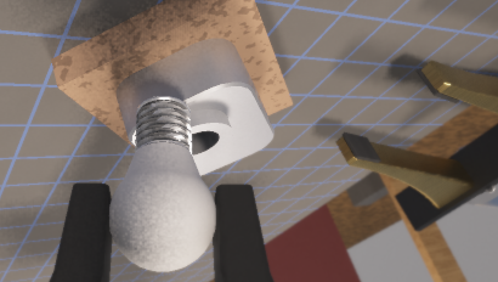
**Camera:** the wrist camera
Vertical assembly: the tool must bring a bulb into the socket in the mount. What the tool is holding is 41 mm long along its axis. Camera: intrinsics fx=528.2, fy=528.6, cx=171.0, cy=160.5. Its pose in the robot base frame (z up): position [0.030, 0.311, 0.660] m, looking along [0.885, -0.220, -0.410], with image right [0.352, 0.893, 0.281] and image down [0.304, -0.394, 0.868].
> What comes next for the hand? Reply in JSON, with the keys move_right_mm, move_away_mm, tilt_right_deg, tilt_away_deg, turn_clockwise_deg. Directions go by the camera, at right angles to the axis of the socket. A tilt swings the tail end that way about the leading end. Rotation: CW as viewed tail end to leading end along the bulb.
{"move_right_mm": 5.6, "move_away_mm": 28.9, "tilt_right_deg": 15, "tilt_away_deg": 10, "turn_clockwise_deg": 0}

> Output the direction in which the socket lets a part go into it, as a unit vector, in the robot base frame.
[0.00, 0.00, -1.00]

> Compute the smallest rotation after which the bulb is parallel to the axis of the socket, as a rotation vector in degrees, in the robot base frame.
[-13, 12, 0]

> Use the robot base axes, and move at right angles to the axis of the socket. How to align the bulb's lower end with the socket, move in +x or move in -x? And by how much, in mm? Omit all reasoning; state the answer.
+x, 29 mm
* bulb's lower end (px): (163, 111)
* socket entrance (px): (196, 144)
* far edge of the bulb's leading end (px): (168, 127)
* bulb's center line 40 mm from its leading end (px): (162, 262)
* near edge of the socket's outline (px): (193, 133)
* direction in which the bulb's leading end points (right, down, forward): [0.00, -0.85, 0.53]
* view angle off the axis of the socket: 65°
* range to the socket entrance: 16.0 cm
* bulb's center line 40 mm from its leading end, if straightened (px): (213, 262)
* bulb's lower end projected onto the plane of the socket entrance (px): (161, 105)
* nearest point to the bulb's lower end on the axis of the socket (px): (198, 150)
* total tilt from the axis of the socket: 18°
